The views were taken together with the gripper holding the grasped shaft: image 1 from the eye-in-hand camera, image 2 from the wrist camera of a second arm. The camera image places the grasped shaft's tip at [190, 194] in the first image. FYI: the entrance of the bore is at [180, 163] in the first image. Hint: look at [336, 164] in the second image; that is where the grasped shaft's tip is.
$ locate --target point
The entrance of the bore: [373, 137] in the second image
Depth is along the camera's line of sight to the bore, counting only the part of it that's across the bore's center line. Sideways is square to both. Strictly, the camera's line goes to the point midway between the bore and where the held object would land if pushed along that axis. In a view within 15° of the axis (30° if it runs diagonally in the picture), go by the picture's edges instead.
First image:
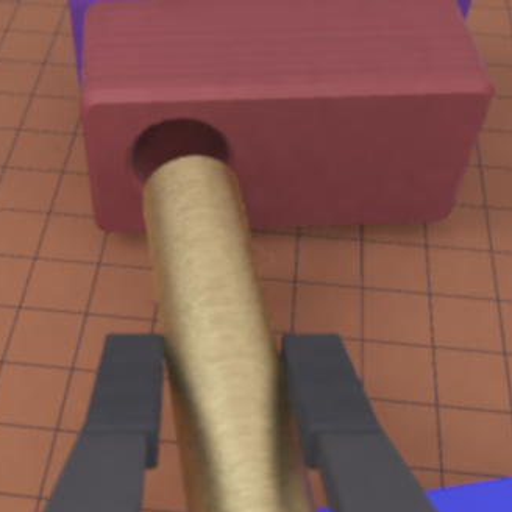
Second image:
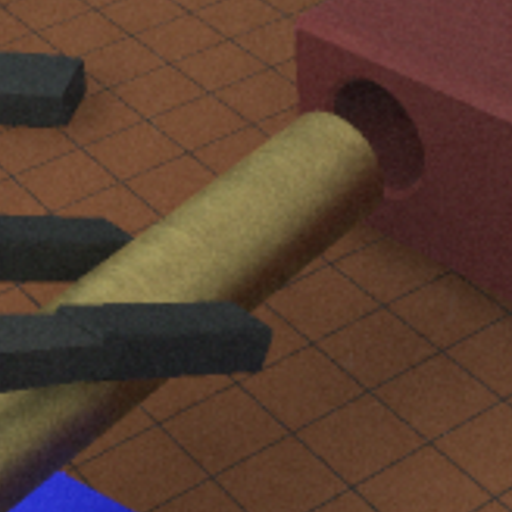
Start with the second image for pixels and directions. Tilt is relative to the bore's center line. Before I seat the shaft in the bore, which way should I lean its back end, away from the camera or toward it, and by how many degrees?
Away from the camera, by 3 degrees.
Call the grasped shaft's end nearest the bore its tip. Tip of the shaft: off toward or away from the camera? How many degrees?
Away, 3°
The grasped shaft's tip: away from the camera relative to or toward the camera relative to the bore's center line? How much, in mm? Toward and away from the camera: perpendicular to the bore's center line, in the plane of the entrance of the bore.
toward, 2.1 mm
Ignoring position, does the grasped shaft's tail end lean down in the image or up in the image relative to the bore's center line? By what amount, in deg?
down, 4°
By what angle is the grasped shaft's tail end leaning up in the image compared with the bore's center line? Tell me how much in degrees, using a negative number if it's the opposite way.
-4
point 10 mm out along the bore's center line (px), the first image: [182, 195]
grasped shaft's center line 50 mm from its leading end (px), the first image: [230, 400]
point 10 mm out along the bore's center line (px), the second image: [333, 163]
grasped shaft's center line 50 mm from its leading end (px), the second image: [127, 326]
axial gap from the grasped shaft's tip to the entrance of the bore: 11.1 mm
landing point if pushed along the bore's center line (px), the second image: [381, 135]
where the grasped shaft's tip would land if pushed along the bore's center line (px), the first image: [188, 158]
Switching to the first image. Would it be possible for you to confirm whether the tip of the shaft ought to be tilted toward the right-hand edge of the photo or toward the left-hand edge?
It ought to be tilted toward the right-hand edge.
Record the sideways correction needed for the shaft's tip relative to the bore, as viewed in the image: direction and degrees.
Right, 5°
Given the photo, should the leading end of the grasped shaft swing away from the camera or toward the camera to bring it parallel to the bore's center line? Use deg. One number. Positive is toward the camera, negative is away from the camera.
-1
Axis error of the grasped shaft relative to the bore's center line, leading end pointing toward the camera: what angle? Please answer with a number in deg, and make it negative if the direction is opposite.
1
